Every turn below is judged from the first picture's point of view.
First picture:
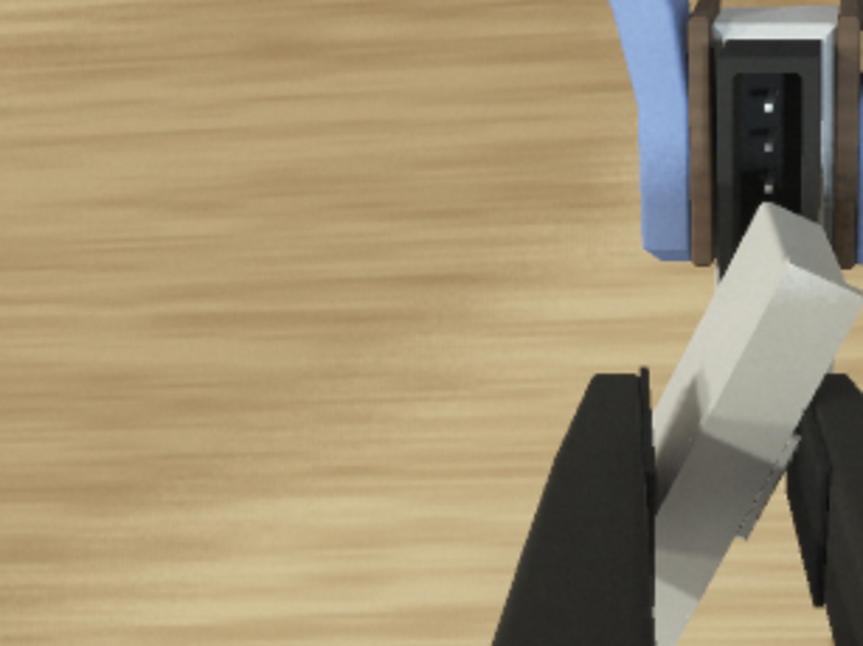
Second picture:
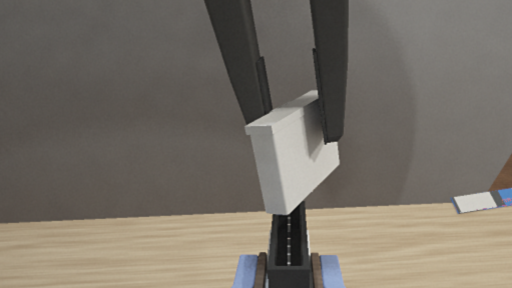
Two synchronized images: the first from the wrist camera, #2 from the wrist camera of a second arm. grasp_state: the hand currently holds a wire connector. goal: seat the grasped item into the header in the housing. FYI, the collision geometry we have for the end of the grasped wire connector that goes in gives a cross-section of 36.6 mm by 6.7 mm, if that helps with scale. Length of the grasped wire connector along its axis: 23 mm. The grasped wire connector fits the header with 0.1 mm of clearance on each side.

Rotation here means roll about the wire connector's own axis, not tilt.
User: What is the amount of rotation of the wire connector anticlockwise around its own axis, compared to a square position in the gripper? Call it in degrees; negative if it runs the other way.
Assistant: -25
